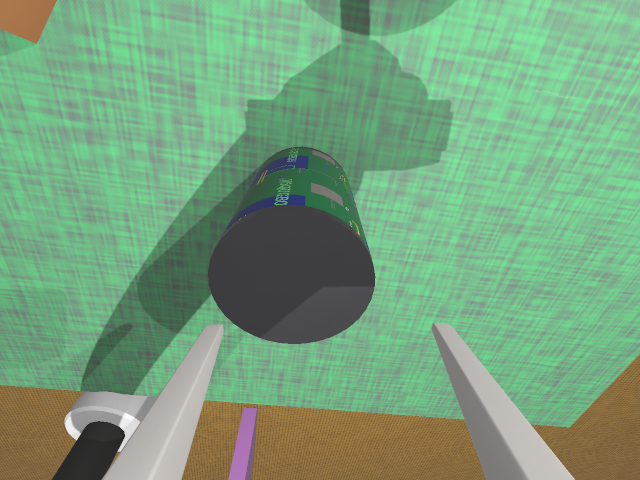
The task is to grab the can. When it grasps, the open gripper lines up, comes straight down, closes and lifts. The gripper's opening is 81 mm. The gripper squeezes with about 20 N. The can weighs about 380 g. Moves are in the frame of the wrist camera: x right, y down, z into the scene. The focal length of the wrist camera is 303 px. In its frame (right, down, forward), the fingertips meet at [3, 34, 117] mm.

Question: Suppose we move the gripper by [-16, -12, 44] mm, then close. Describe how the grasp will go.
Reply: It's held firmly, and lifts cleanly.
